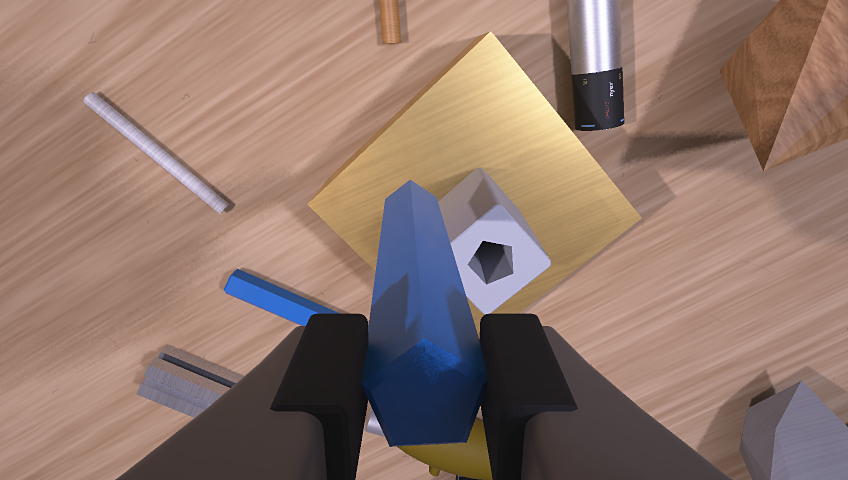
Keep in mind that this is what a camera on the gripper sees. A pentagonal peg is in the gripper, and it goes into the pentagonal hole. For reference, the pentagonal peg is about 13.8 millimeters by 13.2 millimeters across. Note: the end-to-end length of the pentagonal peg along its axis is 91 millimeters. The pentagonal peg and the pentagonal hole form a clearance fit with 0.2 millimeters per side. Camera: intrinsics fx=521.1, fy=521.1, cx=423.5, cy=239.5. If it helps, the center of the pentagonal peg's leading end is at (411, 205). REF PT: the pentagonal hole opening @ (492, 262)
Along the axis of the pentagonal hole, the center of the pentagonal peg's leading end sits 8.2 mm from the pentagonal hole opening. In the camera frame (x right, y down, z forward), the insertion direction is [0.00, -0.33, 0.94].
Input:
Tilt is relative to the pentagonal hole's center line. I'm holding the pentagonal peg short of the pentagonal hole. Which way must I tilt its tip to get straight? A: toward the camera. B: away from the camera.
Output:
A
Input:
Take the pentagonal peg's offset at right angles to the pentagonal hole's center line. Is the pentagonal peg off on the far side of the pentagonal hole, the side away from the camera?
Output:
No
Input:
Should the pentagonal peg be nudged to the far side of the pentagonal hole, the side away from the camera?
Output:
Yes
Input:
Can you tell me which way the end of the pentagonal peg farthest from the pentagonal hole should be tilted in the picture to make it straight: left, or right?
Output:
Left
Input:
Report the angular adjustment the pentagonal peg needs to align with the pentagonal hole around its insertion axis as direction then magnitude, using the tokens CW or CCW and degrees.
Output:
CCW 23
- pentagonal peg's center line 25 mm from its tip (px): (413, 230)
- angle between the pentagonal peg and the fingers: 3 degrees
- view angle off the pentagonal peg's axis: 13 degrees
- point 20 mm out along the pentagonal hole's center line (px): (501, 290)
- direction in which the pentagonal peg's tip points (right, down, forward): [-0.04, -0.30, 0.95]
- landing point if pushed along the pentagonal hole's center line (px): (411, 197)
